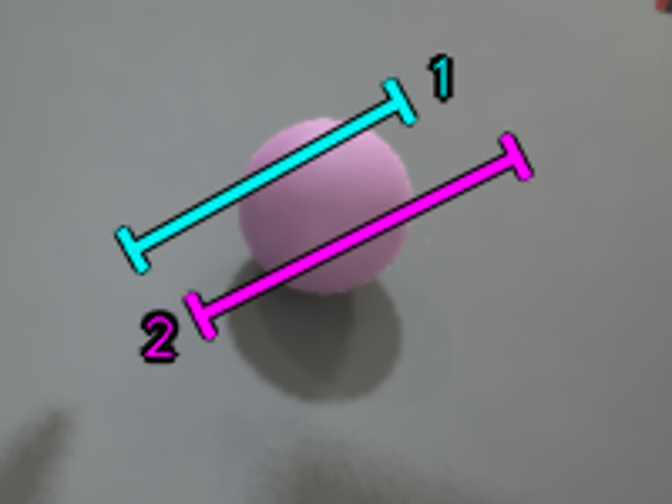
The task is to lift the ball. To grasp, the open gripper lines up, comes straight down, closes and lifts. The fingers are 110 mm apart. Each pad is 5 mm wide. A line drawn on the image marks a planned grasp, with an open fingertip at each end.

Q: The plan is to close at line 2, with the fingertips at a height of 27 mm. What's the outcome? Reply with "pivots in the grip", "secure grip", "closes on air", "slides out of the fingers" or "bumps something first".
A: slides out of the fingers
